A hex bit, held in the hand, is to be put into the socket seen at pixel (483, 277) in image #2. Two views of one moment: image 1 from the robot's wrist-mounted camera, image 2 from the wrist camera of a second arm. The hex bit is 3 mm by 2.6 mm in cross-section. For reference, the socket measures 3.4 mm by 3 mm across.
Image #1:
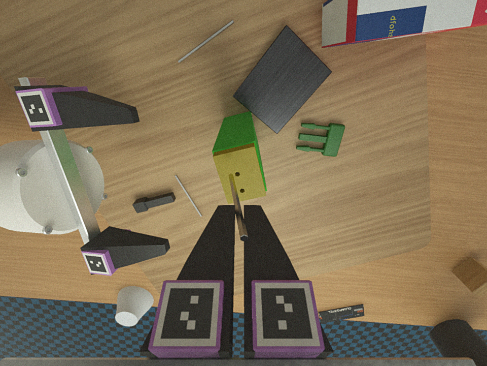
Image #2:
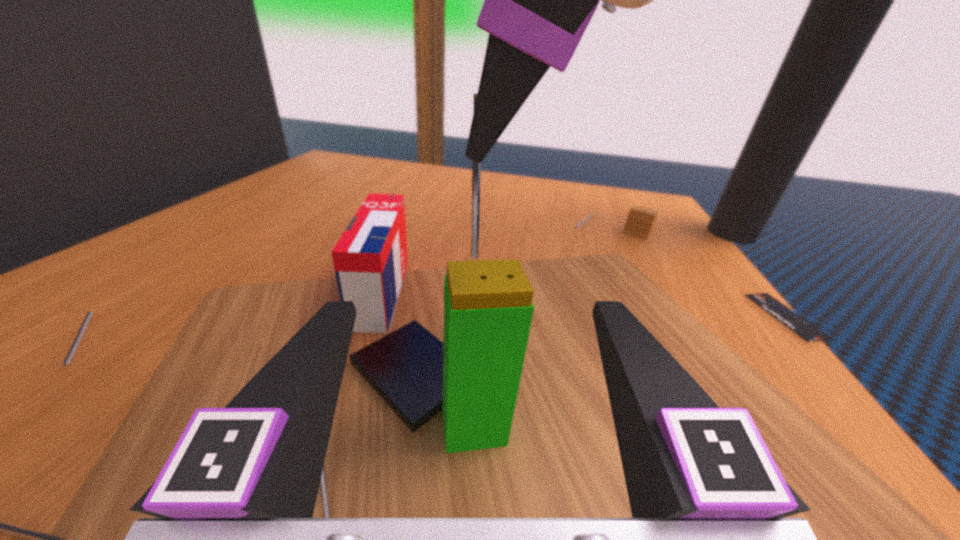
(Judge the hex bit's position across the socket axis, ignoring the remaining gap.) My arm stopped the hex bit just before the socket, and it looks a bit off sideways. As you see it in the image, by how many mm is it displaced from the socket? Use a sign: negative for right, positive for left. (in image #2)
+4 mm
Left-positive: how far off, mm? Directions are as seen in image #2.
4 mm
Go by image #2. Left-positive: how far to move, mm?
-4 mm
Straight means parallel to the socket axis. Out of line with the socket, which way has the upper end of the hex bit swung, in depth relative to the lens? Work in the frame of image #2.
Away from the lens
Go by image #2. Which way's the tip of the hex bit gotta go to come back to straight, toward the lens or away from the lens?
Away
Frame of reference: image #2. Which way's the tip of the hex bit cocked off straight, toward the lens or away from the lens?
Toward
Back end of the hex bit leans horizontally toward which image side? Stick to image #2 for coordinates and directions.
Left
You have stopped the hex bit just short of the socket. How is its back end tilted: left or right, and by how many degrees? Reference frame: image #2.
Left, 3°
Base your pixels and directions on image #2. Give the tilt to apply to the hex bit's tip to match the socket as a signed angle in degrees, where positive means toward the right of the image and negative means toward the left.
-3°
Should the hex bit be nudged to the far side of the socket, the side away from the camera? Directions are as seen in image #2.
Yes
